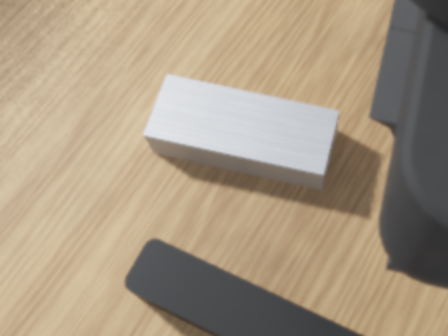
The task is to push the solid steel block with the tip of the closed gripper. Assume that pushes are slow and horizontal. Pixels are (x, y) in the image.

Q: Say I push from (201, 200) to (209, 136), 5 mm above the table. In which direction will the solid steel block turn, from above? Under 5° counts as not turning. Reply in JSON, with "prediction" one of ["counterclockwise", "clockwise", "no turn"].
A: {"prediction": "clockwise"}

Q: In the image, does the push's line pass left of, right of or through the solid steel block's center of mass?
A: Left of it

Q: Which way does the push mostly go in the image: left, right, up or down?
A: up
